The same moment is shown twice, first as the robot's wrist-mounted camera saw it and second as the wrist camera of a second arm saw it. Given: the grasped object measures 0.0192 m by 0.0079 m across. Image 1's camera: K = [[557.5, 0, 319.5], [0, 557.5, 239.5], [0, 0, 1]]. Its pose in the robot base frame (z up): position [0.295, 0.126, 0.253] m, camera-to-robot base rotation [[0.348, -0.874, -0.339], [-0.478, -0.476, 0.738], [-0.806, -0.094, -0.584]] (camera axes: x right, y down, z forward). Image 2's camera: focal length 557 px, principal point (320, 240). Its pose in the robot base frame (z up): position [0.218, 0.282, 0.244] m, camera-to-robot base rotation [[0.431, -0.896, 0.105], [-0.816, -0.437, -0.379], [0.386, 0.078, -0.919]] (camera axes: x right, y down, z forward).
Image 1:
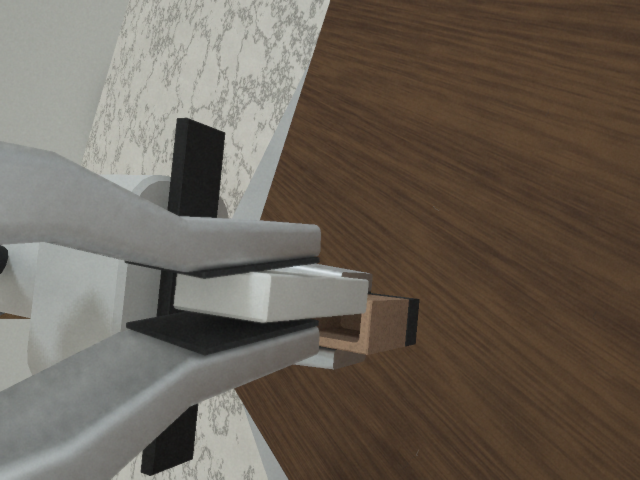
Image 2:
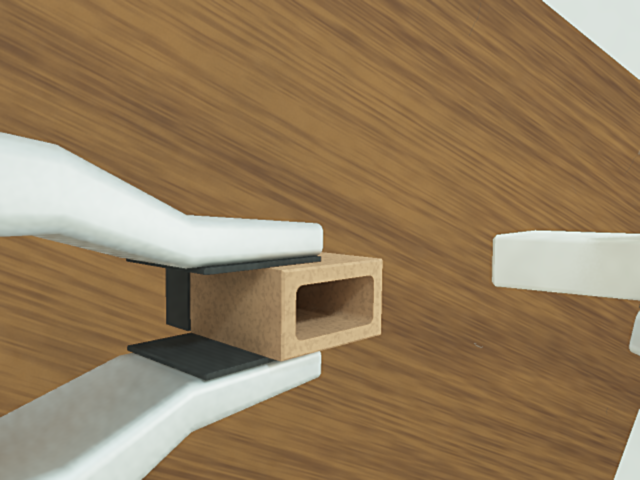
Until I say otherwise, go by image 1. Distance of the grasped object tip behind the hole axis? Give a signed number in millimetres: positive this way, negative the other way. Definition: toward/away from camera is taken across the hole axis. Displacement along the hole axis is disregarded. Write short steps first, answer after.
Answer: Image 1: leading end at (331, 292), hole at (328, 321)
Image 2: leading end at (513, 256), hole at (337, 306)
Let g be the gap along the axis, d the offset away from image 1's camera, and s the offset downward in image 1
s ≈ -7.7 mm
In image 1 it looks -1.2 mm out along the axis: 0.5 g + 0.86 d + 0.04 s = -1.2
In image 2 it looks 27.3 mm out along the axis: 0.75 g - 0.6 d + 0.28 s = 27.3
Solving: g = 26.2 mm, d = -16.3 mm
Answer: -16.3

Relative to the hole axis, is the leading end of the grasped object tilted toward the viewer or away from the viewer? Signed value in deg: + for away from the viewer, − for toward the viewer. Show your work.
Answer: If it were straight, the grasped object would be seen about 30° from end-on
It's seen about 24° from end-on
Its rear end leans 30 - 24 = 6° toward the viewer, so its leading end points away from the viewer
Answer: 6
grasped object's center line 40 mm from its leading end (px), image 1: (238, 292)
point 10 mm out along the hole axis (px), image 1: (310, 323)
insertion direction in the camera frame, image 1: [0.52, 0.08, 0.85]
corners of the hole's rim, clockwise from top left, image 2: (295, 285), (374, 274), (373, 323), (295, 342)
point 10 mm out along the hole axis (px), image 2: (380, 314)
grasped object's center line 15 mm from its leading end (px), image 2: (612, 262)
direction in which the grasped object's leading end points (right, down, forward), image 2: [-0.78, -0.04, 0.63]
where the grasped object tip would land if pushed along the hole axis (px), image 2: (388, 245)
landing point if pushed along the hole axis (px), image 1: (377, 292)

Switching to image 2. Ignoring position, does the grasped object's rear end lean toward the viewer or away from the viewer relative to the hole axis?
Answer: away

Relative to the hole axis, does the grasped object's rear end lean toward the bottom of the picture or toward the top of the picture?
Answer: up

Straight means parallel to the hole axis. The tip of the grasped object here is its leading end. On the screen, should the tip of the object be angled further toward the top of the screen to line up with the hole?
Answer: Yes
